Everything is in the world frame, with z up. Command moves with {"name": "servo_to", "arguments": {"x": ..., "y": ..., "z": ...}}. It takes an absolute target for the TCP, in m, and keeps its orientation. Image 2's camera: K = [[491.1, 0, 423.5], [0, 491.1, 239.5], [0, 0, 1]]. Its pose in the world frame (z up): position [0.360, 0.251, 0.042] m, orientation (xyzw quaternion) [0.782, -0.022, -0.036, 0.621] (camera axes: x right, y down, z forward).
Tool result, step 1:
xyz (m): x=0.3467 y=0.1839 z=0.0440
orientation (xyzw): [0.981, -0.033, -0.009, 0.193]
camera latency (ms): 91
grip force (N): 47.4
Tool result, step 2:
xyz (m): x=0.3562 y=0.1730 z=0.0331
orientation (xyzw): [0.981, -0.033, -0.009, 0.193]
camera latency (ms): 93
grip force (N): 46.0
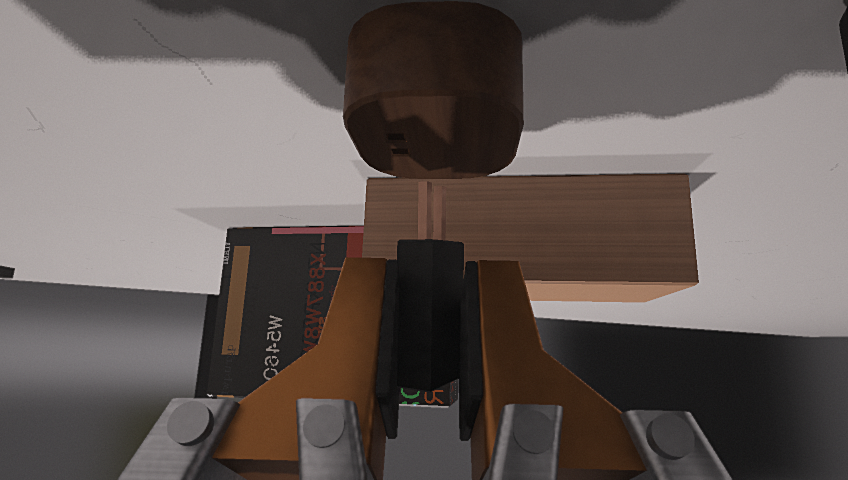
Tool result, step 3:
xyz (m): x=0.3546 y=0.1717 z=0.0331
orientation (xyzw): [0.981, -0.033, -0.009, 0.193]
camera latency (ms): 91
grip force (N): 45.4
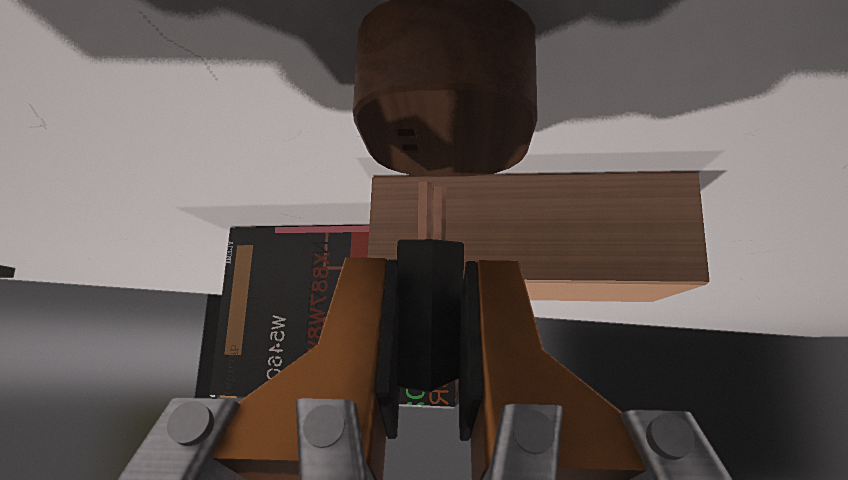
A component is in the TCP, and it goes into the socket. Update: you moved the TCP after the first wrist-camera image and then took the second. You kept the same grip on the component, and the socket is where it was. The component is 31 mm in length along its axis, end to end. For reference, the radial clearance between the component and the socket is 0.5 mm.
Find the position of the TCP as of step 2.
x=0.3562 y=0.1730 z=0.0331
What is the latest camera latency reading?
91 ms
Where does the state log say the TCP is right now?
x=0.3546 y=0.1717 z=0.0331
